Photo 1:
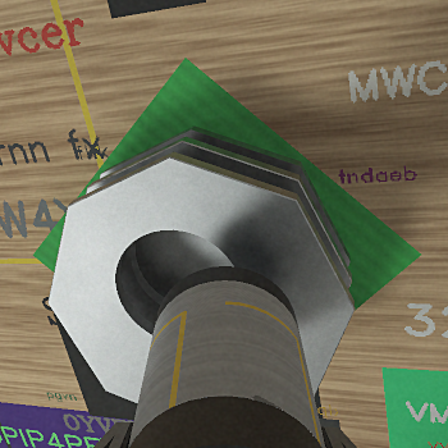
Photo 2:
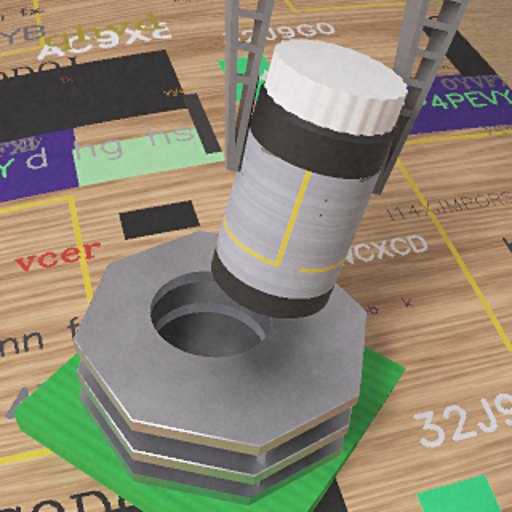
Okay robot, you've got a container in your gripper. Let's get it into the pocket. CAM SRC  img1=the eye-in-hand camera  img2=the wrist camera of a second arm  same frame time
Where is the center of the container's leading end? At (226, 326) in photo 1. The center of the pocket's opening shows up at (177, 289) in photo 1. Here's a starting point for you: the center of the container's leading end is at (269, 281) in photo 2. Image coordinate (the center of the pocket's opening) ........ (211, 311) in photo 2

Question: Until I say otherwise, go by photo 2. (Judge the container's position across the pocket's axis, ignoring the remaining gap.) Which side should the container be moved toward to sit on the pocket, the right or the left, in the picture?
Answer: left
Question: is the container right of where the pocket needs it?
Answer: yes
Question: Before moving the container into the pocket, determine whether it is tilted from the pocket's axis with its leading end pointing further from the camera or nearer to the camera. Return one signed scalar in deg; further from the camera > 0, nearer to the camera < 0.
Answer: -5
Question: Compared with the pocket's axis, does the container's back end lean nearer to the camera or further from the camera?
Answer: Further
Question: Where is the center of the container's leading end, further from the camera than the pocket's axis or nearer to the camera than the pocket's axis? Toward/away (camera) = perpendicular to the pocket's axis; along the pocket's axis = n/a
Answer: Further
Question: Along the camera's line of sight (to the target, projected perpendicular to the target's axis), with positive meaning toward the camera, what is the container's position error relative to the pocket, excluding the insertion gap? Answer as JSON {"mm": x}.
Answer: {"mm": -2.7}
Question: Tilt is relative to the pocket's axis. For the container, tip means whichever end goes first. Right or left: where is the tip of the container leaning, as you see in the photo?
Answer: left
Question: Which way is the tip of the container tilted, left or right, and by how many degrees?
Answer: Left, 9 degrees
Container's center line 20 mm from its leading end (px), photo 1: (226, 368)
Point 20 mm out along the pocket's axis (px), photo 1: (161, 324)
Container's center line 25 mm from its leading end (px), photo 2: (289, 224)
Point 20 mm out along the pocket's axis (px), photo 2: (215, 270)
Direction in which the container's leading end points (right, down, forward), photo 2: [-0.21, 0.69, 0.70]
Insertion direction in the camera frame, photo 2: [-0.05, 0.65, 0.76]
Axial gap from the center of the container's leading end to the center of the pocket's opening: 0.0157 m
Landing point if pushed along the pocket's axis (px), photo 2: (264, 313)
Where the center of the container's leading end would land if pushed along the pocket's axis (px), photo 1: (233, 297)
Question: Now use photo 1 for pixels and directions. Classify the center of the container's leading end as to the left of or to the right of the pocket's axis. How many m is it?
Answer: Right, 0.0190 m
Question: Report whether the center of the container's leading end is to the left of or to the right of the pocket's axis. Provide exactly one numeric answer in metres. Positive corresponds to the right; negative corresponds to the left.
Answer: 0.0190
